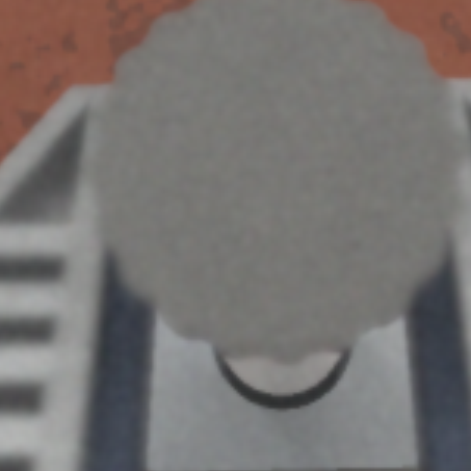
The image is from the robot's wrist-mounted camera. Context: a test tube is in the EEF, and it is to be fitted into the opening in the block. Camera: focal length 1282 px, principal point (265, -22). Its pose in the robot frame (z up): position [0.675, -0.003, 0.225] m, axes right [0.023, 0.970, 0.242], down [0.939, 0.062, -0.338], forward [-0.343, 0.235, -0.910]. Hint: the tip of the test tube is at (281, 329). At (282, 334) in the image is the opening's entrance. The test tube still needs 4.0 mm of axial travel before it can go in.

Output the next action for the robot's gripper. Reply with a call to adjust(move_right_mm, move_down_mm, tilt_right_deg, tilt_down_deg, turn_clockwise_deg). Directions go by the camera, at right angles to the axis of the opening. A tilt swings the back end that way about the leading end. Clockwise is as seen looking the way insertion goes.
adjust(0.1, 0.4, 0, 0, 0)

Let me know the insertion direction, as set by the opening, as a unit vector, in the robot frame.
[0.00, 0.25, -0.97]

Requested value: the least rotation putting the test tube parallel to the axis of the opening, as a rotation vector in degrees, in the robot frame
[0, 0, 0]

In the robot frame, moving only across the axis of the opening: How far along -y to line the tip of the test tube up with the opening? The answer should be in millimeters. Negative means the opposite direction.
-0.1

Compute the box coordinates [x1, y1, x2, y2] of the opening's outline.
[211, 263, 353, 409]

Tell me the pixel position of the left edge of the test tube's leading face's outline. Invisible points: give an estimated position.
(225, 329)

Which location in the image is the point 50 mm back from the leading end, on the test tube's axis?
(280, 279)

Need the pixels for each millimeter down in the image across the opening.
8.1

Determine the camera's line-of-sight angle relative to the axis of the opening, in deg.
4°

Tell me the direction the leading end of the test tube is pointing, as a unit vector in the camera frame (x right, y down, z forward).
[0.01, 0.34, 0.94]

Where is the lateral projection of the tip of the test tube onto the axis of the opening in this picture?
(282, 332)

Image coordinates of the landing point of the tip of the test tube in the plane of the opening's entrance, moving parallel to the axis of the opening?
(281, 331)
